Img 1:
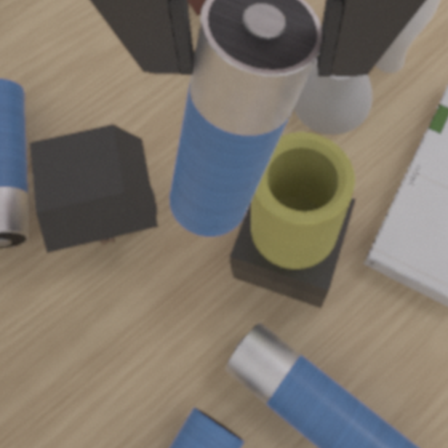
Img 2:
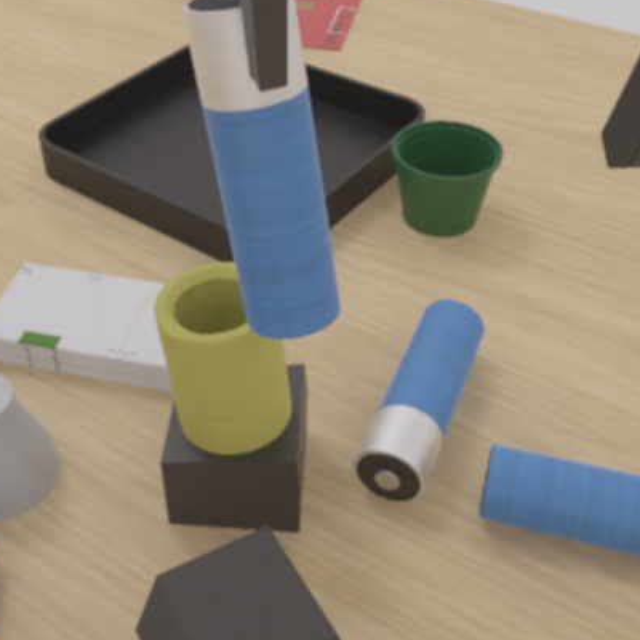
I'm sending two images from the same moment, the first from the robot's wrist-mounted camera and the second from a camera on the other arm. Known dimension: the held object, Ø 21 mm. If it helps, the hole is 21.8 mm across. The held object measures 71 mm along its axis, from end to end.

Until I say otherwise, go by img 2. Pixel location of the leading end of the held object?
[294, 314]

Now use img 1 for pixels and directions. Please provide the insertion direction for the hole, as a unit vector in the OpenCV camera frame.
[0.00, 0.48, 0.87]

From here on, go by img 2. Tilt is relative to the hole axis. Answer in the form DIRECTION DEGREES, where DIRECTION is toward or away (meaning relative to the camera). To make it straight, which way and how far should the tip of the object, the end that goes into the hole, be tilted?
away 11

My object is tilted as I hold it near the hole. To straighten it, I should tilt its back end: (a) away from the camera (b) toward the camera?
b

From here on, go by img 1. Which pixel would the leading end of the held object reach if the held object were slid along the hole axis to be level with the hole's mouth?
[210, 219]

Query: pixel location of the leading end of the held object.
[208, 200]

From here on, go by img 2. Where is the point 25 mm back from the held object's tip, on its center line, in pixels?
[275, 213]

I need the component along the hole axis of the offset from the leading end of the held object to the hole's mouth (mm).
12.7 mm

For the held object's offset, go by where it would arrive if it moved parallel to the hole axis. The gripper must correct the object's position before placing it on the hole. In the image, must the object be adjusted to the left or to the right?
To the left

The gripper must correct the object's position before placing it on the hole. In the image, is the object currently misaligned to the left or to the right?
To the right

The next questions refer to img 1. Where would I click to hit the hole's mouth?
[303, 175]

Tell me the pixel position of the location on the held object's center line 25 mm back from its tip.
[222, 155]

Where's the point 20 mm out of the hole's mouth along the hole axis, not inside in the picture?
[309, 141]

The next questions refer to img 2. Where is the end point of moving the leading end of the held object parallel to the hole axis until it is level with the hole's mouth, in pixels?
[298, 356]

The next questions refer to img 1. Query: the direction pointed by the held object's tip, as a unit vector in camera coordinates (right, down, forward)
[-0.19, 0.49, 0.85]

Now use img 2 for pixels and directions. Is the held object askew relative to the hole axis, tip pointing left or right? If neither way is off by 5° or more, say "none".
none

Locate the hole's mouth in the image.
[214, 299]

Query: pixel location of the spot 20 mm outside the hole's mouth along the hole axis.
[202, 235]

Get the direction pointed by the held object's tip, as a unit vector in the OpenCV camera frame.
[0.17, 0.86, 0.48]

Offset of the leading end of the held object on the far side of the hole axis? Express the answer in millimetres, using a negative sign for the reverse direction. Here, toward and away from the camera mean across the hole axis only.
-25.0

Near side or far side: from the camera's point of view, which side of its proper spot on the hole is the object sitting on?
Near side
